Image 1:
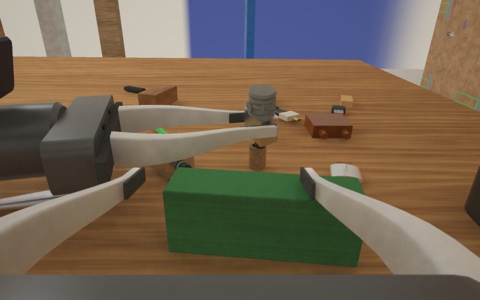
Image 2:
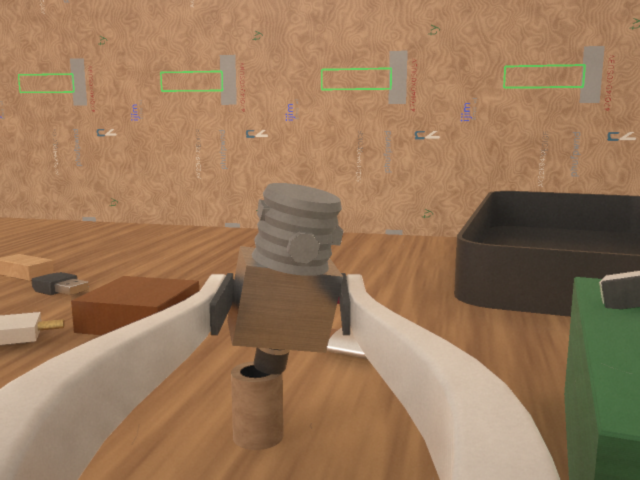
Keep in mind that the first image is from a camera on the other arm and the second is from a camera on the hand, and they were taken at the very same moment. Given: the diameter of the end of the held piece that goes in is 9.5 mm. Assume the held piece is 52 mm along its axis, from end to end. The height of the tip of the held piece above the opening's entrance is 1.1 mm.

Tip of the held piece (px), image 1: [260, 145]
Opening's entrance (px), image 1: [257, 145]
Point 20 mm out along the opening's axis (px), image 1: [258, 123]
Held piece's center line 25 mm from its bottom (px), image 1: [261, 120]
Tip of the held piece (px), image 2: [269, 366]
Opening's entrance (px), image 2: [256, 371]
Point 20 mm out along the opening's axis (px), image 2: [255, 304]
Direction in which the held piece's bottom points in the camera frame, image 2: [-0.20, 0.94, 0.26]
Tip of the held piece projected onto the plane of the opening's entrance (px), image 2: [269, 369]
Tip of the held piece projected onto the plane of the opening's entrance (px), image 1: [260, 147]

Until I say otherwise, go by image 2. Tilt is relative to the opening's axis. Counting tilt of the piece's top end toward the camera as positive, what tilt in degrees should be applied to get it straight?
-5°

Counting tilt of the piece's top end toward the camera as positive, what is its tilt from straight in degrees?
5°

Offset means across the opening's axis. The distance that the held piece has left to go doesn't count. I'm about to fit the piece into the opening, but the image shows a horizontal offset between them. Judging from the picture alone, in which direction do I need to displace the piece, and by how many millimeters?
Left, 4 mm.

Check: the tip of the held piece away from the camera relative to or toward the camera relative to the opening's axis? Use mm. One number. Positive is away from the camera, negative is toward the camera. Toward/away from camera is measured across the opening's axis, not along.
0

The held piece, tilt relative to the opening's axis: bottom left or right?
Left
